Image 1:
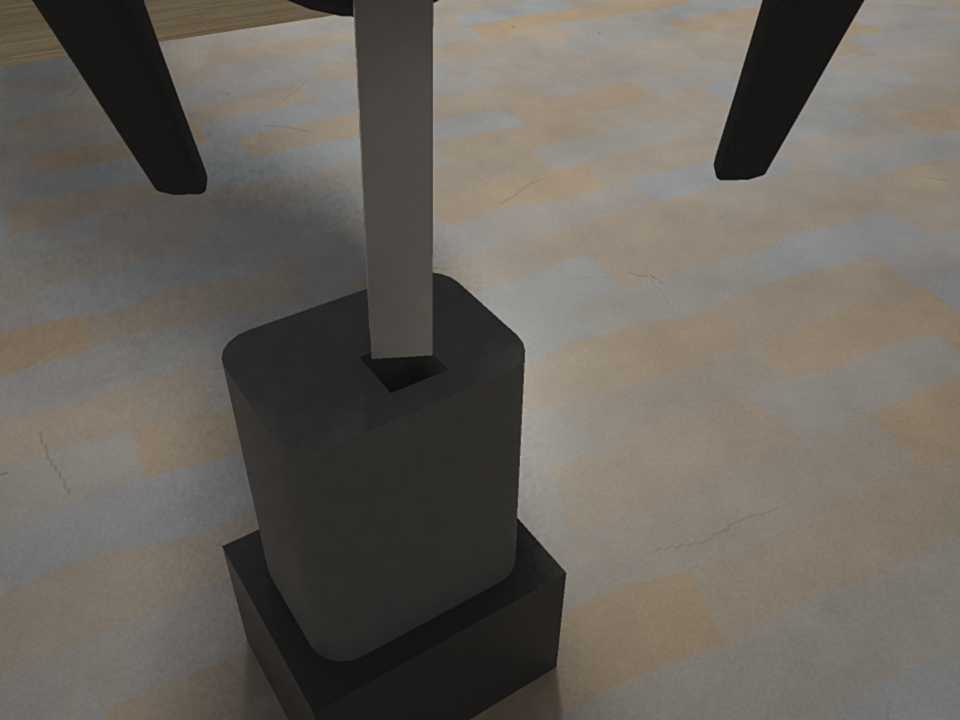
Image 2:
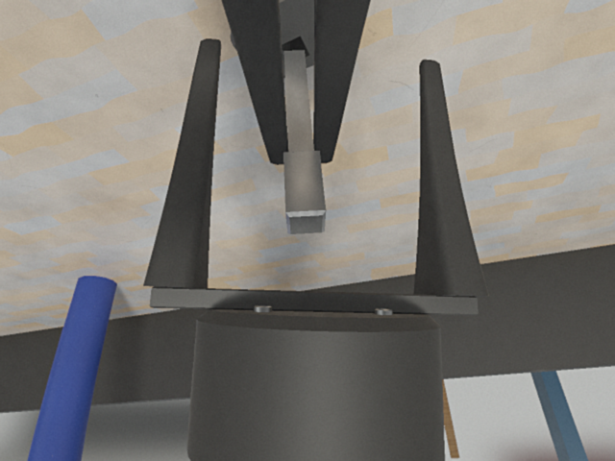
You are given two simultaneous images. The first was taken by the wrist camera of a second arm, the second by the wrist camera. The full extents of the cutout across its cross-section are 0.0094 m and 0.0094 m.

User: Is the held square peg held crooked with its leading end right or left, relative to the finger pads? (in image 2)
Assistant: left
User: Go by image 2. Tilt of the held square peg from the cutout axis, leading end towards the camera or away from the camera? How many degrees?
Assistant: 1° away
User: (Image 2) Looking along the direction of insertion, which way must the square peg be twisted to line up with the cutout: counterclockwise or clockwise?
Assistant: counterclockwise
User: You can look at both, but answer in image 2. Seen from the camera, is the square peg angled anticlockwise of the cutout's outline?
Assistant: No
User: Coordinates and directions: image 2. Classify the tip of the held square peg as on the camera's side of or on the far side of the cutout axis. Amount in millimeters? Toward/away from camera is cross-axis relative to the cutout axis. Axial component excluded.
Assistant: 1 mm to the far side
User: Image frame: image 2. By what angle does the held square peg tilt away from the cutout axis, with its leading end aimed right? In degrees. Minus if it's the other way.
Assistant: -2
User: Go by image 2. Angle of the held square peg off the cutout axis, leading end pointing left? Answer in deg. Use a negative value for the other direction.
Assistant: 2
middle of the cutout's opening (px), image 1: (403, 363)
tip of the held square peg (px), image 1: (400, 339)
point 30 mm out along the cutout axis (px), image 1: (392, 176)
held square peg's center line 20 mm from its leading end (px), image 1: (396, 212)
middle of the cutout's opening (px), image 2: (295, 50)
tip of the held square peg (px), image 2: (294, 60)
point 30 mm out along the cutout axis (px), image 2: (296, 98)
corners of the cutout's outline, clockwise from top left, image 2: (279, 45), (300, 35), (310, 55), (290, 64)
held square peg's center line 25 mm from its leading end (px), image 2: (297, 99)
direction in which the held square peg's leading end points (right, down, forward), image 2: [-0.06, -0.85, 0.53]
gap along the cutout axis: 5 mm
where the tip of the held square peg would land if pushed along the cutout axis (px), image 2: (294, 52)
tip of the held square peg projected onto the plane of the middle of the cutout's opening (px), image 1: (401, 367)
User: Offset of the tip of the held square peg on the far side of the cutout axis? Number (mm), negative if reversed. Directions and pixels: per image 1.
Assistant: -1
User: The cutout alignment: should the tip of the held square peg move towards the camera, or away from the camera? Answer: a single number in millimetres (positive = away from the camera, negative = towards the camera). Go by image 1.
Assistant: 1
